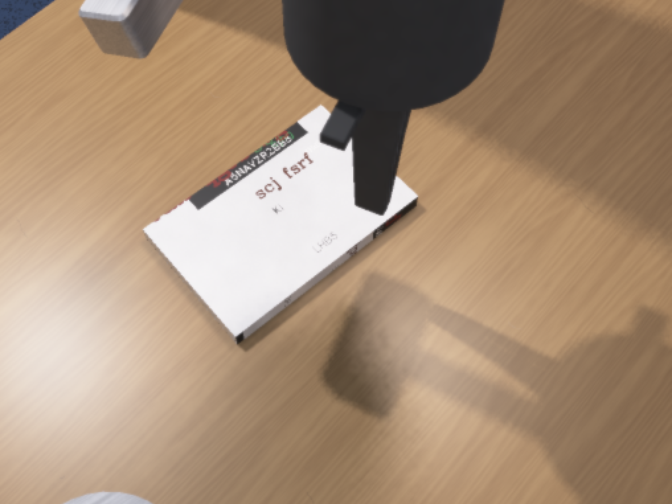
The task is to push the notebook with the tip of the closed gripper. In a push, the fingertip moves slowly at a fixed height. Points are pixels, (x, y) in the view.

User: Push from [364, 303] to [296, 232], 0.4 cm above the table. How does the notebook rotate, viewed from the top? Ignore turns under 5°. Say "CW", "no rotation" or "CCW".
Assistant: no rotation
